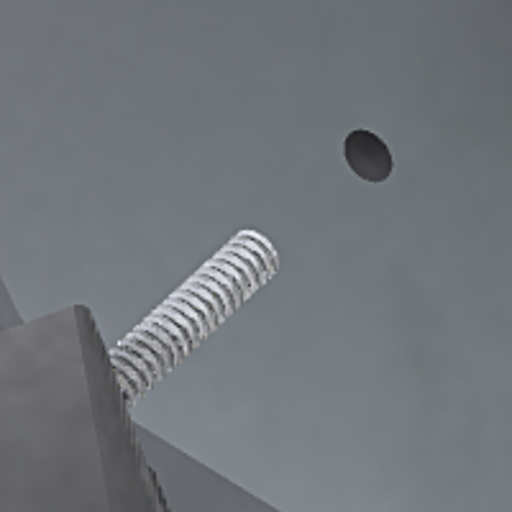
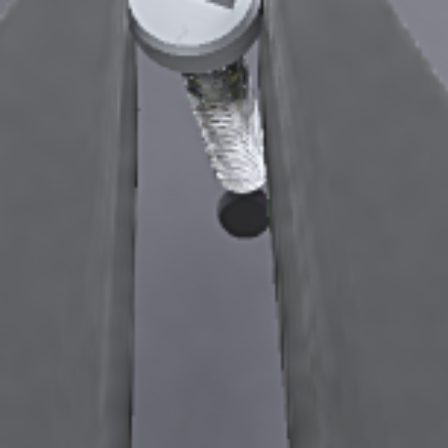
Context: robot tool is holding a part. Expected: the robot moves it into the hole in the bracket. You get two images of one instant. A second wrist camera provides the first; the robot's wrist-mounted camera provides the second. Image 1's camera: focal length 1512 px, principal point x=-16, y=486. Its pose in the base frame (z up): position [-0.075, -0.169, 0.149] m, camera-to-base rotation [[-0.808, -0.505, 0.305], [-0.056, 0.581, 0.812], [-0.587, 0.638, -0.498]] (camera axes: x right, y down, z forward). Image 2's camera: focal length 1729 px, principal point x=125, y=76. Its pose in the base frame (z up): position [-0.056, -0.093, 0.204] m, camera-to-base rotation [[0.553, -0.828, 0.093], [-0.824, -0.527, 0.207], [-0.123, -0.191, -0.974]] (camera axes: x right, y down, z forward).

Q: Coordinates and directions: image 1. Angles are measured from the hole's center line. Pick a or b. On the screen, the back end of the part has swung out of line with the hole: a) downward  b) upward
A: a
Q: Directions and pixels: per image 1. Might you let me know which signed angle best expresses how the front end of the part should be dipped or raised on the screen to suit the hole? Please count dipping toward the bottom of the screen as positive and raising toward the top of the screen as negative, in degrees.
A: +4°
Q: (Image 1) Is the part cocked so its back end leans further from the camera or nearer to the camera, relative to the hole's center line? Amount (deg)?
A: 4° further
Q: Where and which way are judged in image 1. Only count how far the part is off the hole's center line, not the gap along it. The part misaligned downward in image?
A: Yes
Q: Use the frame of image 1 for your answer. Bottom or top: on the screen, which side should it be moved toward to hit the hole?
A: top
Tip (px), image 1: x=258, y=251
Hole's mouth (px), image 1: x=367, y=156
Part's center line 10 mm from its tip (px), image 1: x=185, y=318
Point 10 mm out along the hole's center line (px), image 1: x=300, y=208
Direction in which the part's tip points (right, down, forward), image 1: [0.69, -0.64, 0.35]
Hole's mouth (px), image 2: x=245, y=211
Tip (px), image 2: x=242, y=166
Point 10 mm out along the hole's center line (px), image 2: x=245, y=181
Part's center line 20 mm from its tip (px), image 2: x=218, y=84
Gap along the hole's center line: 16.9 mm
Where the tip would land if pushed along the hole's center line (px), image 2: x=241, y=218
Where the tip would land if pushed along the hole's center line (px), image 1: x=374, y=159
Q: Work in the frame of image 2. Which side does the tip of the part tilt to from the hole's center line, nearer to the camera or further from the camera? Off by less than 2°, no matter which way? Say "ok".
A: ok
